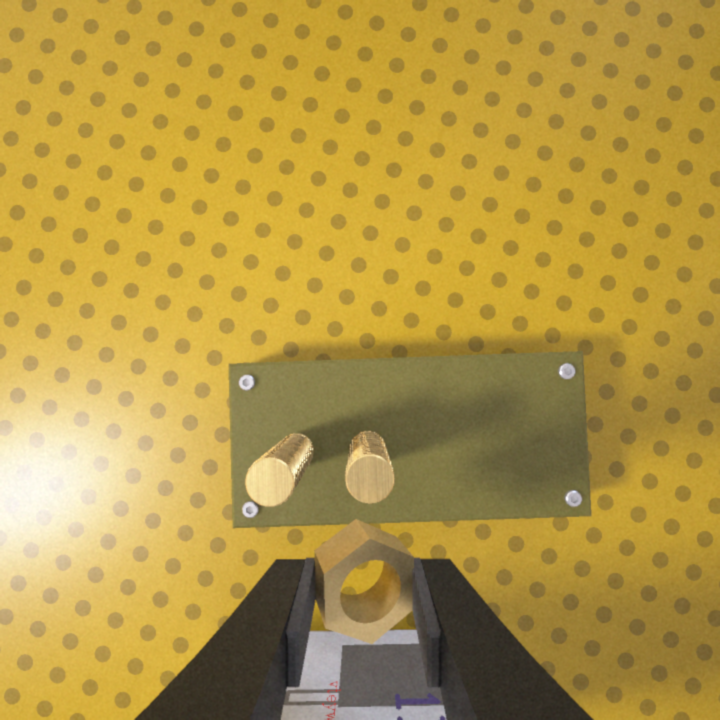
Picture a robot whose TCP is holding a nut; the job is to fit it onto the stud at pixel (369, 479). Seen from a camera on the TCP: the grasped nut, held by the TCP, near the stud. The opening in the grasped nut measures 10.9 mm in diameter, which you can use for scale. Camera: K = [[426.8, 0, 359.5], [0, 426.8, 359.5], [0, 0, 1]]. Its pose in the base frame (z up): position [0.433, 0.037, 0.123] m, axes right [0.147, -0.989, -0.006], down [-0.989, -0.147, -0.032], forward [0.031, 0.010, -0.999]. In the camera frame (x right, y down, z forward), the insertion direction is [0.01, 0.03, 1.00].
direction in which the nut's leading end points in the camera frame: [-0.30, -0.04, 0.95]
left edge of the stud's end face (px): (345, 479)

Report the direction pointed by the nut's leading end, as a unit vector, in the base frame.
[0.03, 0.31, -0.95]

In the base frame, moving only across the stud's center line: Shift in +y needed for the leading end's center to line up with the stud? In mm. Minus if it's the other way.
0
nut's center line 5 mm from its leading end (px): (364, 580)

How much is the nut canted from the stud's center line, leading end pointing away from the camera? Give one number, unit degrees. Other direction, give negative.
-5

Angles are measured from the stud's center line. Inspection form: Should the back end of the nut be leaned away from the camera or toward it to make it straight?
The back end should be leaned 5° toward the camera.

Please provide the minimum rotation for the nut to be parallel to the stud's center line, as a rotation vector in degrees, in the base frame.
[-18, 2, 0]

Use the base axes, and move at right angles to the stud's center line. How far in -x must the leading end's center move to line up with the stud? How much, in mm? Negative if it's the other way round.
-16
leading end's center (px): (356, 566)
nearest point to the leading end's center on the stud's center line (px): (370, 482)

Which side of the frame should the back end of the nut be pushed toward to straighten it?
Left

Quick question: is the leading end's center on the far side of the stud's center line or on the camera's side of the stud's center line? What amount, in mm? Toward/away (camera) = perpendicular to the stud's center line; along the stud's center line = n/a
far side, 16 mm
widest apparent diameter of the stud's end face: 49 px
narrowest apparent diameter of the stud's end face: 48 px

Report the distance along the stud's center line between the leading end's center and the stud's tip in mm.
Hard to tell when looking along the axis: probably 1 to 12 mm. A look from the side would settle it.
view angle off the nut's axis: 33°
